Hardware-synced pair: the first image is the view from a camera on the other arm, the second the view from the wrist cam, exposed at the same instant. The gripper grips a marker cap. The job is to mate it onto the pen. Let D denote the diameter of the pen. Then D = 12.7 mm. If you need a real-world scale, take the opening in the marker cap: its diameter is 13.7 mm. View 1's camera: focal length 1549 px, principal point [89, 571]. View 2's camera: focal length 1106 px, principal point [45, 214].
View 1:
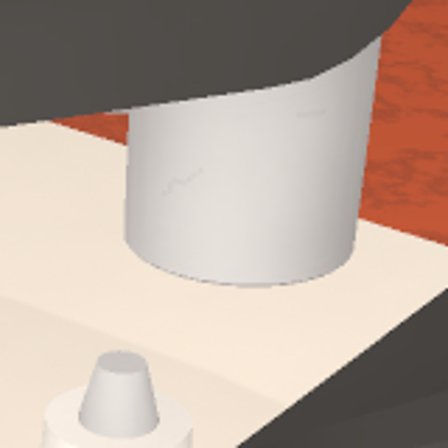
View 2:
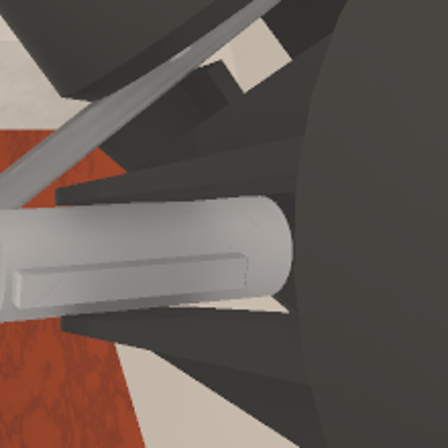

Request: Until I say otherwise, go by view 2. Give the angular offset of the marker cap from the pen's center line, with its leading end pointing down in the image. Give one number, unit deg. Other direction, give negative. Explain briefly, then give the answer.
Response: Leading end at [263, 245]
30 mm back along its center line: [100, 258]
If it were straight, that would be at [99, 254]
The difference has a component of 4.1 px down in the image
At about 6.48 px/mm, that's 4.1 / 6.48 = 0.6 mm
Its back end leans asin(0.6 / 30) = 1° that way, so its leading end points up in the image
So: -1
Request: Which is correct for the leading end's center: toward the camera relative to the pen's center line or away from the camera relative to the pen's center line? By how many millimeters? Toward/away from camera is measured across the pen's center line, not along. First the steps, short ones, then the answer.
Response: View 2: leading end at [263, 245], pen at [341, 256]
View 1: leading end at [238, 241], pen at [122, 362]
Let g be the gap along the axis, d the offset away from view 2's camera, and s the offset downward in view 2
s ≈ -2.5 mm
In view 2 it looks 12.3 mm out along the axis: 0.79 g + 0.61 d + 0.01 s = 12.3
In view 1 it looks 7.8 mm across the axis (right is positive): 0.9 d - 0.43 s = 7.8
Solving: g = 9.8 mm, d = 7.5 mm
So: Away, 7.5 mm
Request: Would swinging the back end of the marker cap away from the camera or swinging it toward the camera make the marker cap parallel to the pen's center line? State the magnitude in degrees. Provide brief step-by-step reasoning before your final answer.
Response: Leading end at [263, 245]
30 mm back along its center line: [100, 258]
If it were straight, that would be at [99, 254]
The difference has a component of 1.0 px toward the camera
At about 2.81 px/mm, that's 1.0 / 2.81 = 0.4 mm
Its back end leans asin(0.4 / 30) = 1° that way, so its leading end points away from the camera
So: Away, 1°
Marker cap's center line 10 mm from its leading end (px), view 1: [249, 103]
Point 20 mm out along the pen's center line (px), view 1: [139, 99]
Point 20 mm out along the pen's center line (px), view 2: [236, 262]
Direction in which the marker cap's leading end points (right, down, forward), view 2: [0.91, -0.05, 0.40]
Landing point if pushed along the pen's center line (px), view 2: [312, 243]
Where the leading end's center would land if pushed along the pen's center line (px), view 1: [225, 362]
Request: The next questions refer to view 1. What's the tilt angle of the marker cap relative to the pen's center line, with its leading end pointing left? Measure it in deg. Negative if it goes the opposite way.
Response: -1
